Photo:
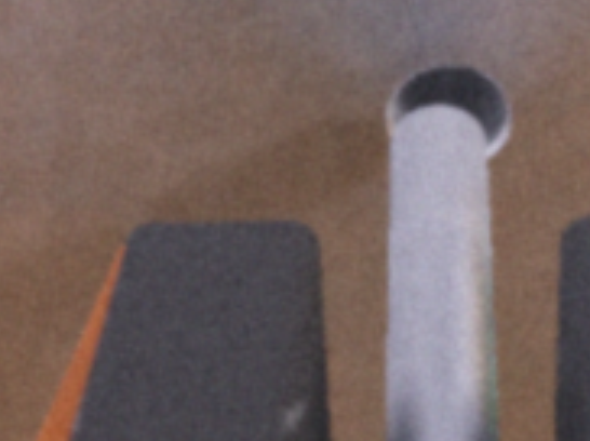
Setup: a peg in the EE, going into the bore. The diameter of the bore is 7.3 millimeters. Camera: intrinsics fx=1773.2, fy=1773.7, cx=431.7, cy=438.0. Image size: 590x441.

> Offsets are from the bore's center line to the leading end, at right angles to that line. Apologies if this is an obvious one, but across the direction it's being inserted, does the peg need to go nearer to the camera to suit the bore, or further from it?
further
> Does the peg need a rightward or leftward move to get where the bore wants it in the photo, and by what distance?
Rightward, 1 mm
